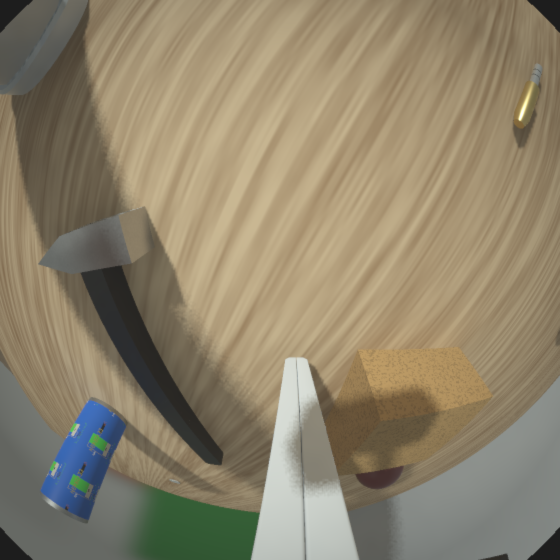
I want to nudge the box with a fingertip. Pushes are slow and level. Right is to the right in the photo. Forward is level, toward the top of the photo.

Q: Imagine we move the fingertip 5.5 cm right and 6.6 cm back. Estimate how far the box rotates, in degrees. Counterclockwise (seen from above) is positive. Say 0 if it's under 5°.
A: 22
